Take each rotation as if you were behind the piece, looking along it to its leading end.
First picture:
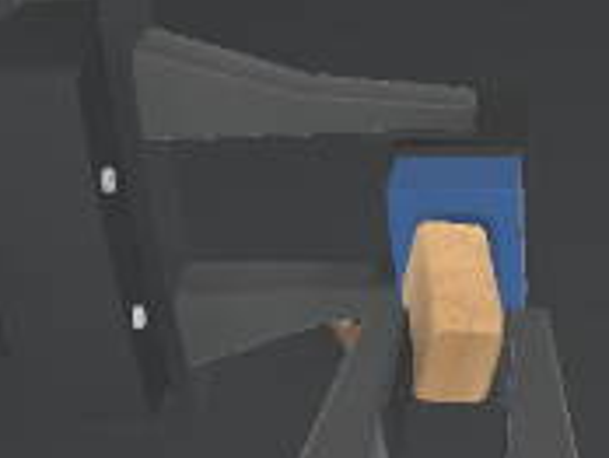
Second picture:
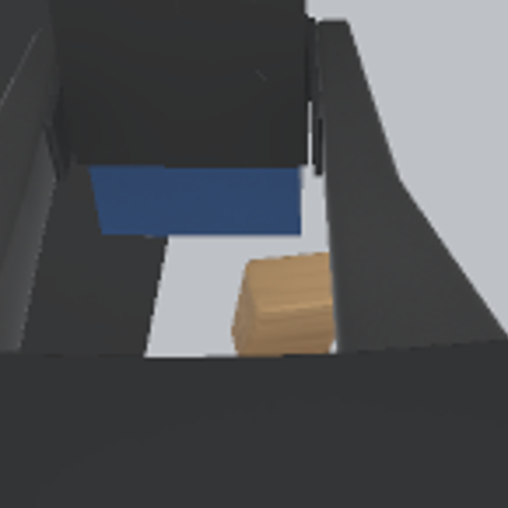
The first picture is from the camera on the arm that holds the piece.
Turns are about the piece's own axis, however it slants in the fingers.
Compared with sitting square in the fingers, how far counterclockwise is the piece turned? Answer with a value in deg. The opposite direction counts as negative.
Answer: -17
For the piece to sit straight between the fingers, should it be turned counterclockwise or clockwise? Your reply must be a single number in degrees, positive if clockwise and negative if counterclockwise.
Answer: -17
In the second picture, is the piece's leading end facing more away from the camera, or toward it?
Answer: Toward
